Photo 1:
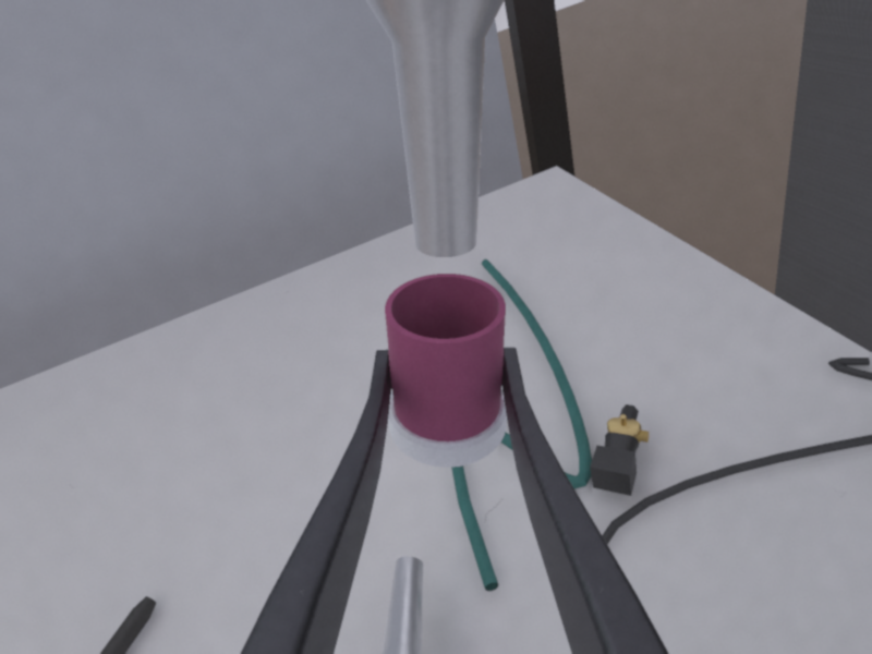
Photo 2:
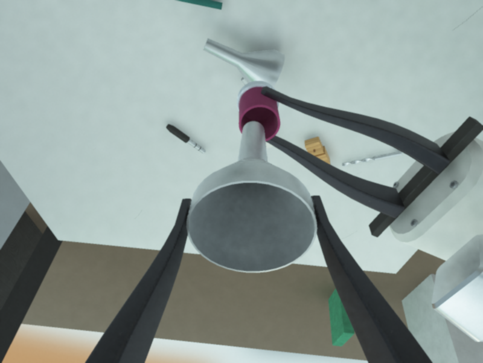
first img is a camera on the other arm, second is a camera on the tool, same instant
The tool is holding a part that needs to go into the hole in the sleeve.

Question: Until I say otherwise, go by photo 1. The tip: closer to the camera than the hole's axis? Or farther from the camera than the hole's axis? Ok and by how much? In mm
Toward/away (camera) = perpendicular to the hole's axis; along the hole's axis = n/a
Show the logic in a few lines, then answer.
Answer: Photo 1: tip at (446, 242), hole at (445, 305)
Photo 2: tip at (253, 131), hole at (259, 124)
Let g be the gap along the axis, d the offset away from photo 1's camera, and s the offset to the right in photo 1
s ≈ 0.4 mm
In photo 1 it looks 12.2 mm out along the axis: 0.82 g + 0.58 d = 12.2
In photo 2 it looks -3.6 mm across the axis (right is positive): -0.87 d + 0.49 s = -3.6
Solving: g = 11.8 mm, d = 4.4 mm
Answer: farther, 4.4 mm

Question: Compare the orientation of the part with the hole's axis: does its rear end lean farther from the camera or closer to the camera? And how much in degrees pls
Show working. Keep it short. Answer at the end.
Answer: Tip at (446, 242)
30 mm back along its center line: (439, 79)
If it were straight, that would be at (443, 80)
The difference has a component of 1.5 px farther from the camera
At about 1.65 px/mm, that's 1.5 / 1.65 = 0.9 mm
Its rear end leans asin(0.9 / 30) = 2° that way, so its tip points closer to the camera
Answer: farther, 2°

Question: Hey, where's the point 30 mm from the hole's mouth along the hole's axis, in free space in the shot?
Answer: (442, 160)

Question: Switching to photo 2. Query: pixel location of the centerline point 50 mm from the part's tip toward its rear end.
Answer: (252, 189)

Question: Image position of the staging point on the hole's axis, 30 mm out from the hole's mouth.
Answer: (261, 152)

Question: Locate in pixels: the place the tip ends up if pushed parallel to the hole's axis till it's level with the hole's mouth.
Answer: (252, 121)

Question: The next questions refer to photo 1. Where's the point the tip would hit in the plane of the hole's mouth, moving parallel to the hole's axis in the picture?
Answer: (446, 293)
